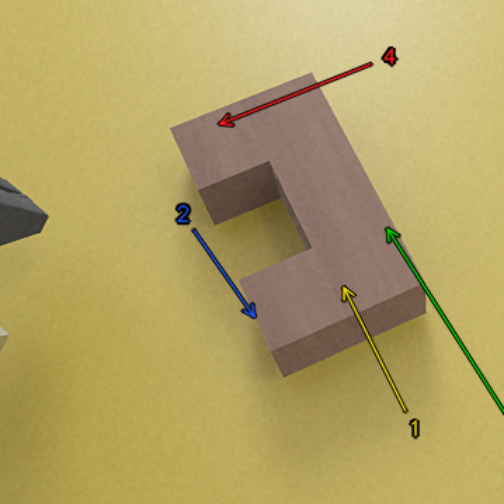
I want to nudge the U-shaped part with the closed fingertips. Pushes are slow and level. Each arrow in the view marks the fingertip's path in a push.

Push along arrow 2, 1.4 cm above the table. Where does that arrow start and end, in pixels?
From (193, 230) to (254, 316)

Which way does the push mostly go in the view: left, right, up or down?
down

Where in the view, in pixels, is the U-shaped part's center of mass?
(307, 216)

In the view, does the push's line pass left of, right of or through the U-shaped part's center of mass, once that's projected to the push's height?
Left of it

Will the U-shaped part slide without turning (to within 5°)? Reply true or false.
false
